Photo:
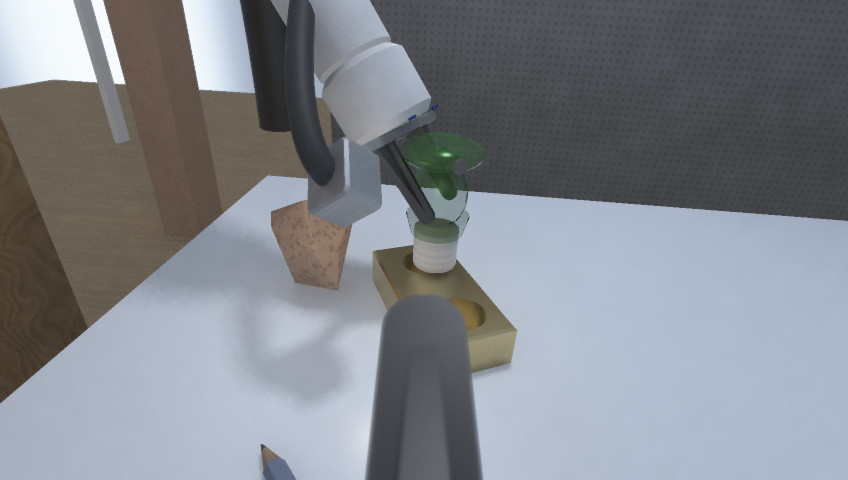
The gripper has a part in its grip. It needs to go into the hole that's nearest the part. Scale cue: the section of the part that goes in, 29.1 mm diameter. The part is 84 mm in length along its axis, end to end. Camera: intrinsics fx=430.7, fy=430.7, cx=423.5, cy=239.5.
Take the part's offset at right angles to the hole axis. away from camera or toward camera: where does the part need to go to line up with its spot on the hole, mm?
away from camera, 2.2 mm

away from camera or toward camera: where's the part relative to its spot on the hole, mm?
toward camera, 2.2 mm

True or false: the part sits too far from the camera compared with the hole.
False

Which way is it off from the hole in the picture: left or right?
Right

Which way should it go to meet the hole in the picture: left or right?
Left
